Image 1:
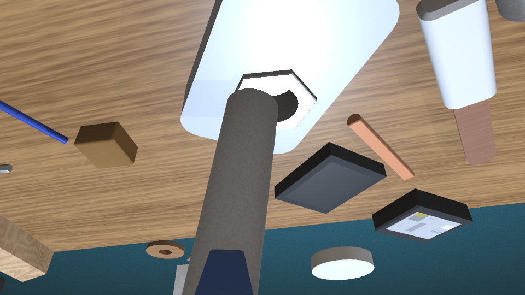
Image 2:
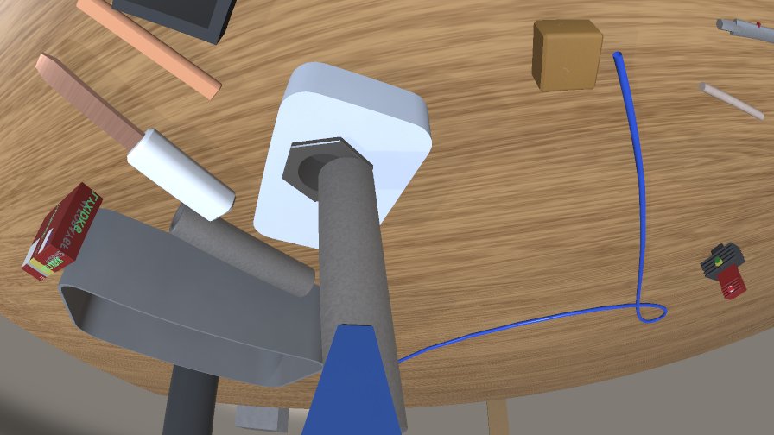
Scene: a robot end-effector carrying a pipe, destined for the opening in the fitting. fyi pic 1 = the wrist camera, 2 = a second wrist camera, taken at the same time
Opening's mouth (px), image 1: (271, 105)
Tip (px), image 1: (252, 107)
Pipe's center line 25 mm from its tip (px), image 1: (243, 157)
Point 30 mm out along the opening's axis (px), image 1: (273, 166)
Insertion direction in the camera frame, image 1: [-0.01, -0.79, 0.61]
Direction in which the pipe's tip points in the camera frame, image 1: [0.11, -0.80, 0.60]
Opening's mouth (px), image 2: (325, 174)
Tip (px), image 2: (346, 177)
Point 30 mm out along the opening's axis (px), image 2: (316, 239)
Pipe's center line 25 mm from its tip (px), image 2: (349, 230)
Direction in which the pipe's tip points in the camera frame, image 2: [-0.12, -0.78, 0.62]
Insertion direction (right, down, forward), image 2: [-0.01, -0.79, 0.61]
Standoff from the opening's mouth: 1.4 mm
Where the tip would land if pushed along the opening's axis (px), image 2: (346, 175)
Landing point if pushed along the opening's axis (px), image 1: (252, 104)
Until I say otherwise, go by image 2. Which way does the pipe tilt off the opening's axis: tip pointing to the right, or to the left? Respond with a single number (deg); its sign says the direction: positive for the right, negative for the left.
-6
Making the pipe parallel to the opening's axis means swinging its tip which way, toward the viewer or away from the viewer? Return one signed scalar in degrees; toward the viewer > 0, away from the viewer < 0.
2
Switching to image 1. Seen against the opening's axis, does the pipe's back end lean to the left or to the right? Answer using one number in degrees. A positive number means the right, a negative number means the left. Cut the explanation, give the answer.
-7
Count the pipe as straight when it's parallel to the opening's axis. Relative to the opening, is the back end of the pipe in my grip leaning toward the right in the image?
No
